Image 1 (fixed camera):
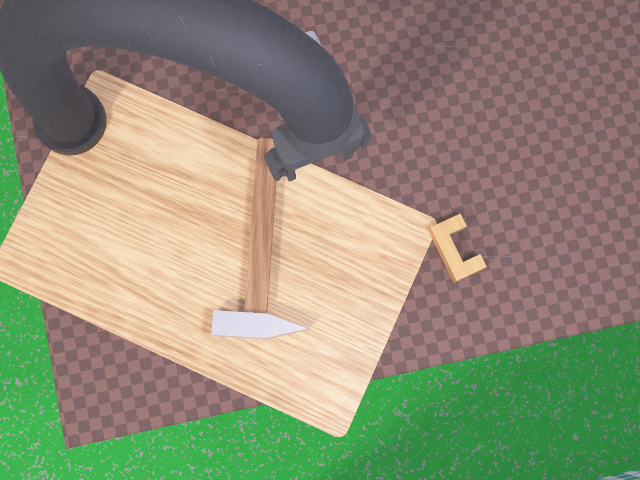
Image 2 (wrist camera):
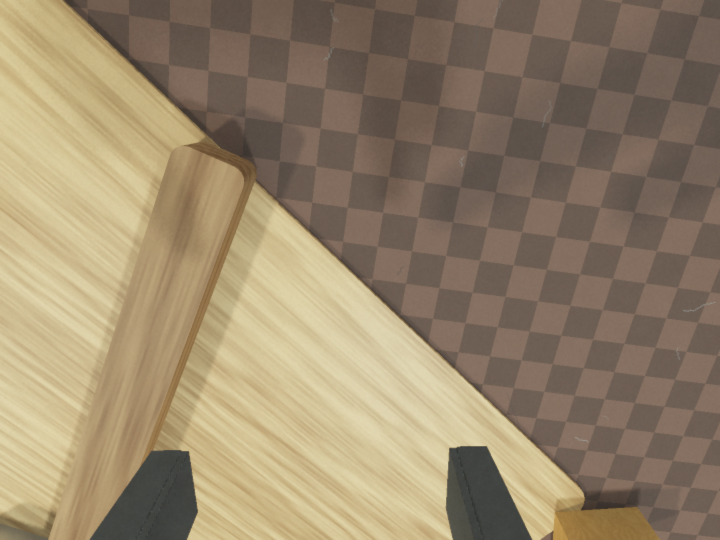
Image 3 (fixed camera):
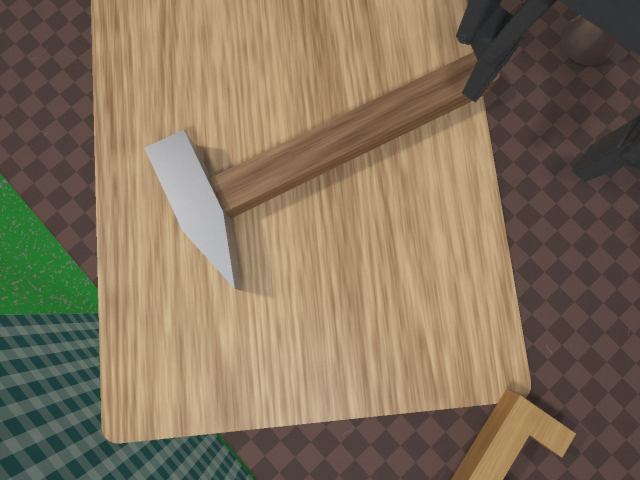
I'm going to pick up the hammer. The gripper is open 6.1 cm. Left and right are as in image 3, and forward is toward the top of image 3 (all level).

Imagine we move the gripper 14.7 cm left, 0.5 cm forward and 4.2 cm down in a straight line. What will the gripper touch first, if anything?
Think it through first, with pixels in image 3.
Path of the gripper's tip: (532, 124) to (265, 144)
Height above the table: 9.7 cm to 5.5 cm
Nothing is in the way.
Answer: Nothing
